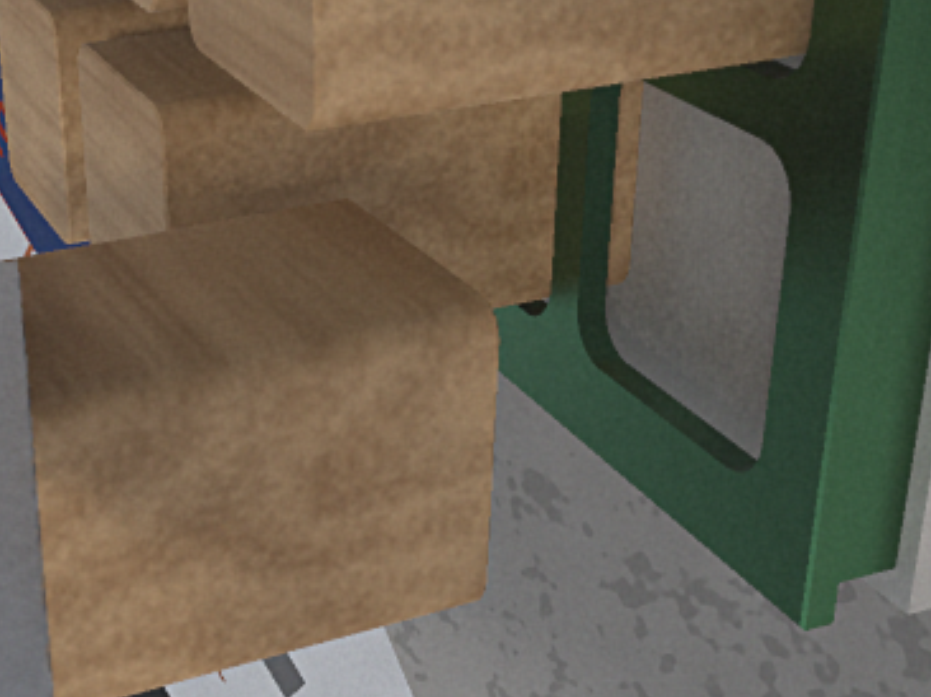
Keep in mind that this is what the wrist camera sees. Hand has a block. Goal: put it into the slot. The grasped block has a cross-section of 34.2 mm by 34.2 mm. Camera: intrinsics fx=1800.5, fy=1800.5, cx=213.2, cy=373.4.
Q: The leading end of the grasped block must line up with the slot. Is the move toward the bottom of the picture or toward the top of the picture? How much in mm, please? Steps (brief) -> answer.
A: Tip at [410, 393], slot at [671, 265]
Gap along the axis ≈ 36.1 mm
Pushed straight in, it lands at [705, 332]
Its miss has a component of 72.5 px toward the bottom of the picture
Scale that way ≈ 8.94 px/mm
Offset = 72.5 / 8.94 = 8.1 mm
Final answer: Up, 8.1 mm
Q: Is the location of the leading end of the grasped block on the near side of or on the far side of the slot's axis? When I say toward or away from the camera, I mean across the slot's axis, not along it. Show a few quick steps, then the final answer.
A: Tip at [410, 393], slot at [671, 265]
Gap along the axis ≈ 36.1 mm
Pushed straight in, it lands at [705, 332]
Its miss has a component of 19.4 px to the near side
Scale that way ≈ 4.93 px/mm
Offset = 19.4 / 4.93 = 3.9 mm
Final answer: Near side
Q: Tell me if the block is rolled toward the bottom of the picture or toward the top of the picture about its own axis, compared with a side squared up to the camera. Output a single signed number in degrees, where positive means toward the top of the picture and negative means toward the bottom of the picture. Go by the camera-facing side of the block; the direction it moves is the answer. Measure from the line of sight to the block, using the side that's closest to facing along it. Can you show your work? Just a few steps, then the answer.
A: Across its tip, its midline runs from [406, 532] to [414, 242]
Square to the camera, that would run from [447, 553] to [374, 235]
So it's rolled about 31° toward the bottom of the picture
Final answer: -31
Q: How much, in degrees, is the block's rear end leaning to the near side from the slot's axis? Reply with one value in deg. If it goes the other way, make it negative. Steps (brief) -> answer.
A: Tip at [410, 393]
30 mm back along its center line: [143, 453]
If it were straight, that would be at [138, 450]
The difference has a component of 3.2 px to the near side
At about 2.53 px/mm, that's 3.2 / 2.53 = 1.3 mm
Its rear end leans asin(1.3 / 30) = 2° that way, so its tip points to the far side
Final answer: +2
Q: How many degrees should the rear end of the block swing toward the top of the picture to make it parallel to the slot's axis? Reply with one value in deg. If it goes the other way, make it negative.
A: +1
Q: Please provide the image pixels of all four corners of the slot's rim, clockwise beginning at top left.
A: [593, 56], [795, 156], [756, 490], [574, 350]
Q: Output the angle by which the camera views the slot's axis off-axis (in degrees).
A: 58°
